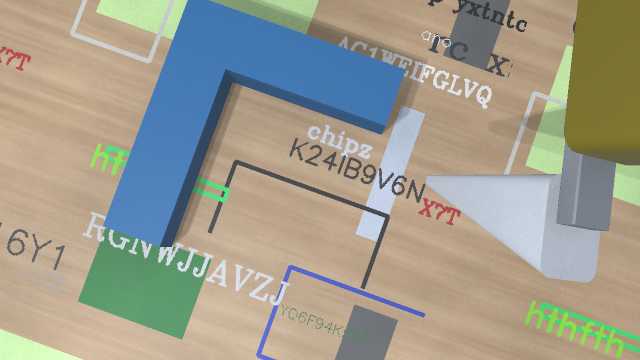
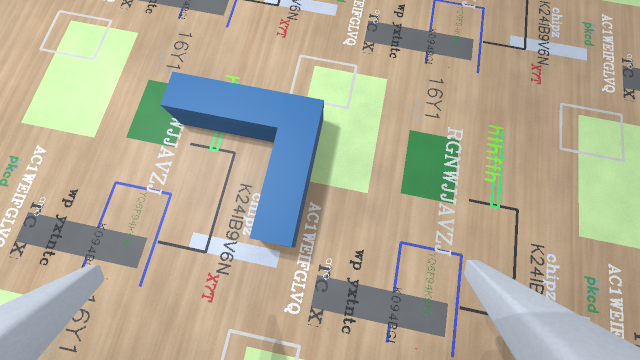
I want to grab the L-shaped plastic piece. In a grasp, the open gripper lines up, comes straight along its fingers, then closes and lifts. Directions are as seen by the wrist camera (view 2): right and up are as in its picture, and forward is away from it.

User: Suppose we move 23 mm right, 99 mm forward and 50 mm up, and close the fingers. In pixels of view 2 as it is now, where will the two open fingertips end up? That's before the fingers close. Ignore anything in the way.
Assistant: (255, 143) and (423, 141)

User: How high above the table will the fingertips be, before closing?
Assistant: 20 mm

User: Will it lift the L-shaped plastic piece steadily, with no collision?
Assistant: Yes.

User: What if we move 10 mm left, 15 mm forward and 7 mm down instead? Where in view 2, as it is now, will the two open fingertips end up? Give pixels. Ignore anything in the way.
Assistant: (104, 278) and (413, 274)
